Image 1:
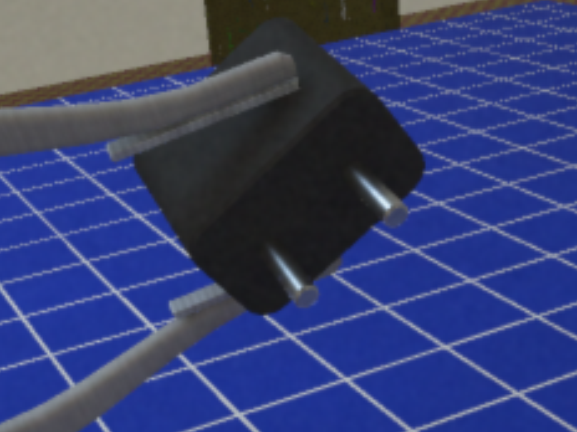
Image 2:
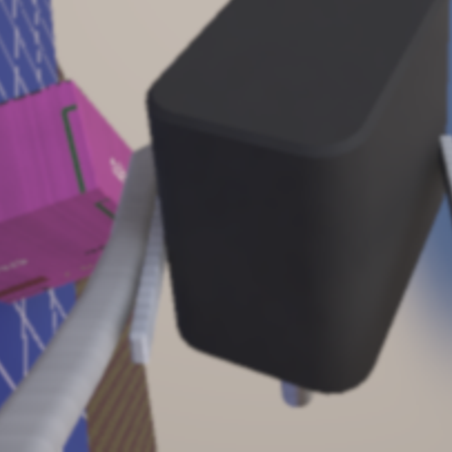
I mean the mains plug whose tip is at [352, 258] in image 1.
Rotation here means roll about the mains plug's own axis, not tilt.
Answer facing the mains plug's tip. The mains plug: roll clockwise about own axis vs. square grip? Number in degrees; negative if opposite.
-23
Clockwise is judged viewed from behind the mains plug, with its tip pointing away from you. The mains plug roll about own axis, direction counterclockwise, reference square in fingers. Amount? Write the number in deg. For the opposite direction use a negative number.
-23
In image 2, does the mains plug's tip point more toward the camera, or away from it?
away
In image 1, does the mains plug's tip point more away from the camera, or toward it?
toward
